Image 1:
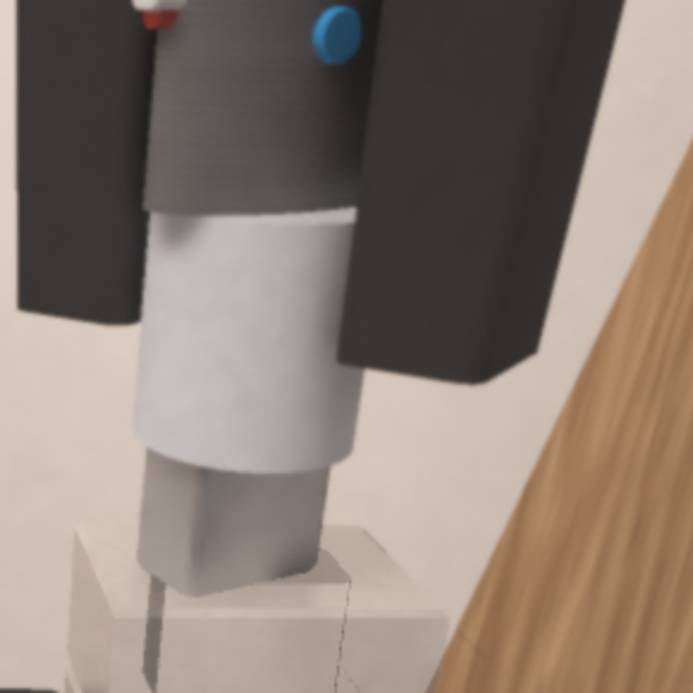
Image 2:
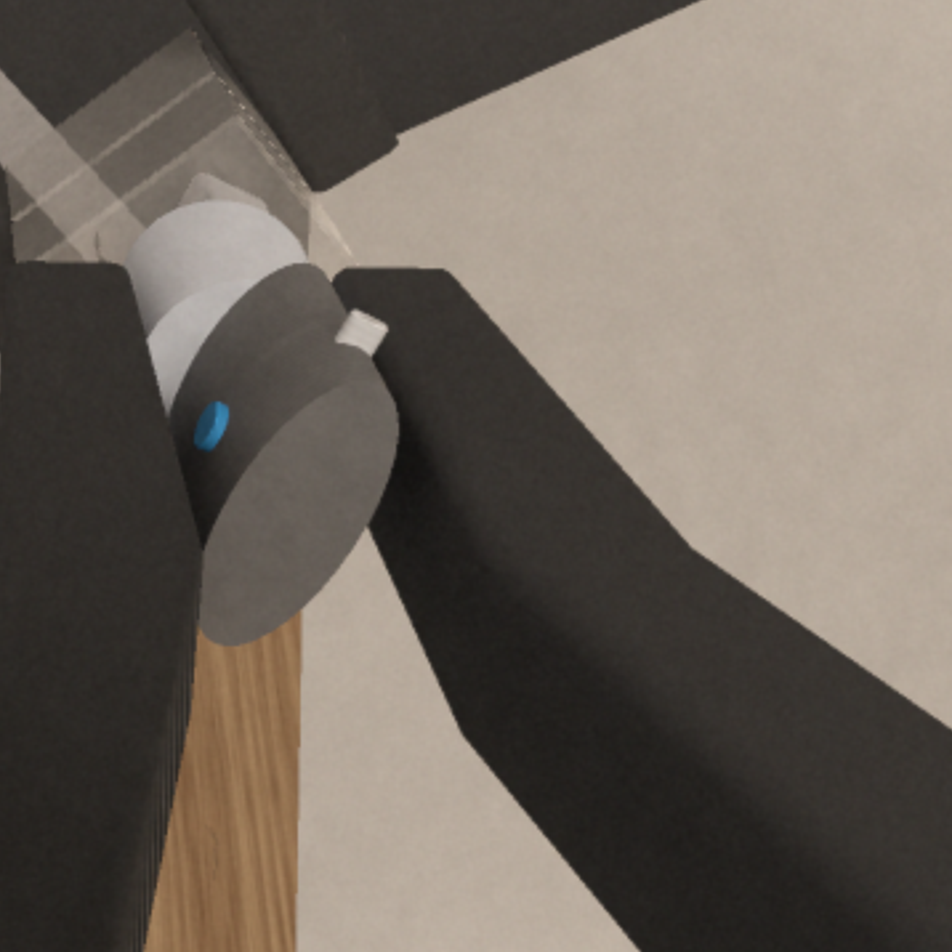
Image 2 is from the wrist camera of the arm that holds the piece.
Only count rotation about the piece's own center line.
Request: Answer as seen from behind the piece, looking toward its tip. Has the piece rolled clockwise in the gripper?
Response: Yes

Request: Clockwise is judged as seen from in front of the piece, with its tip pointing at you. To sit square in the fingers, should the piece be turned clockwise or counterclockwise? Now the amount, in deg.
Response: Clockwise, 24.8°

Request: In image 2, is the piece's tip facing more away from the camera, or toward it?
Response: Away

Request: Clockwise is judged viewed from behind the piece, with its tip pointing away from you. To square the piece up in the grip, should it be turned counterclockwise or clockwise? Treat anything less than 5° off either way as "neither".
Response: Counterclockwise

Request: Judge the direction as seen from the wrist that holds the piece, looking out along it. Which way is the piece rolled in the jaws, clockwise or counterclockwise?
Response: Clockwise
